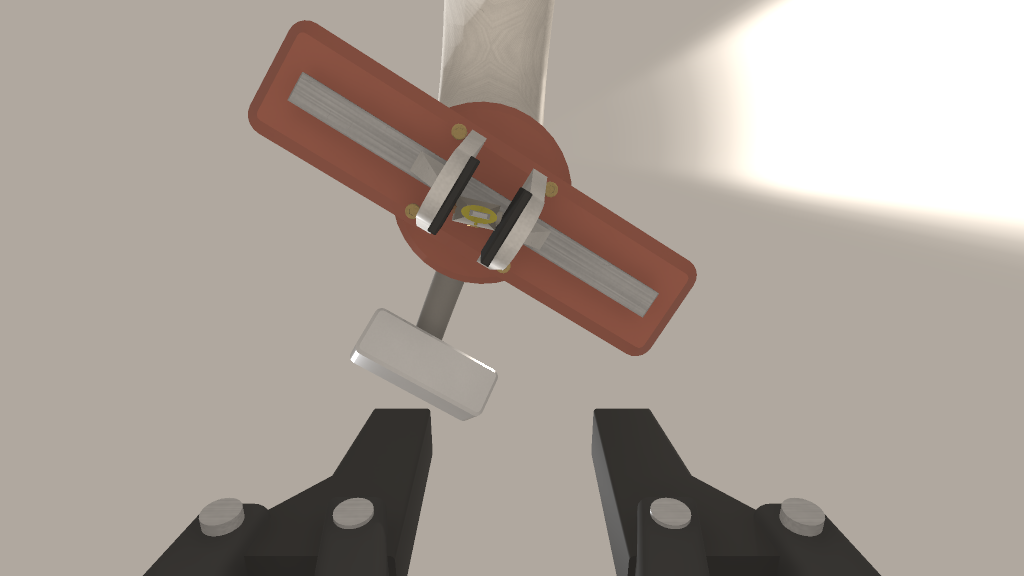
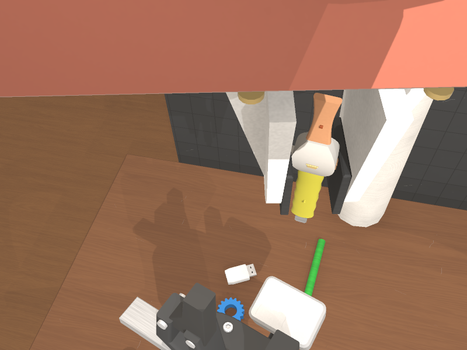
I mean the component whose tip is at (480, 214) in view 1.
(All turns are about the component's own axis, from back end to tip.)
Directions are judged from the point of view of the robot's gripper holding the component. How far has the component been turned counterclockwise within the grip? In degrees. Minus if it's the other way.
-18
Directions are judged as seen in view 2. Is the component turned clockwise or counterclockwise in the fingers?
Clockwise
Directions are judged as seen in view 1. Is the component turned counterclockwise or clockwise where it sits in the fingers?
Counterclockwise
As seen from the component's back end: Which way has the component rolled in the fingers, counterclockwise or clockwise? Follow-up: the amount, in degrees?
Clockwise, 18°
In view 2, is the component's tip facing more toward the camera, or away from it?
Away
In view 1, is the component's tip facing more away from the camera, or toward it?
Toward
